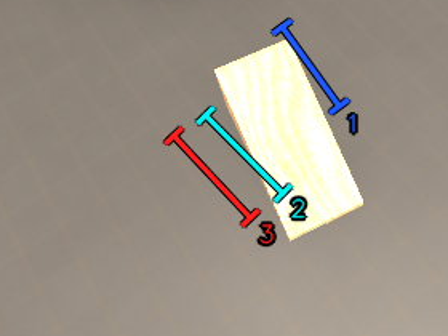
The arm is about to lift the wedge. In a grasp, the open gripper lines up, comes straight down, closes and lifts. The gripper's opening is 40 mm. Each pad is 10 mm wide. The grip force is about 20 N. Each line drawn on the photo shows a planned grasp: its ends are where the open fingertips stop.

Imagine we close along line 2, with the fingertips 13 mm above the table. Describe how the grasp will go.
It slips out of the fingers as they lift.
